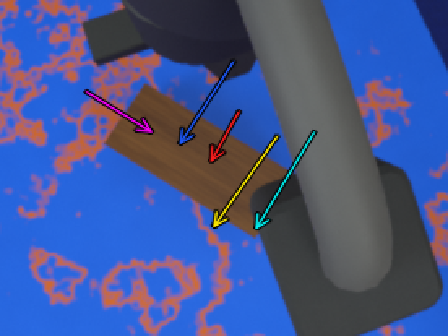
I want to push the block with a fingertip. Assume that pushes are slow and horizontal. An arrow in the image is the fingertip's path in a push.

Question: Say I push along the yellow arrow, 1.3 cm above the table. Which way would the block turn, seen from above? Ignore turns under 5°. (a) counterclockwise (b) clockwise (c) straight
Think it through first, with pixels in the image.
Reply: The push goes from (277, 136) to (214, 225).
In the image, it goes mostly down.
The center of mass is at (200, 161).
The push's line passes right of the center of mass.
Pushing down, right of the center of mass, turns it clockwise.
Answer: b
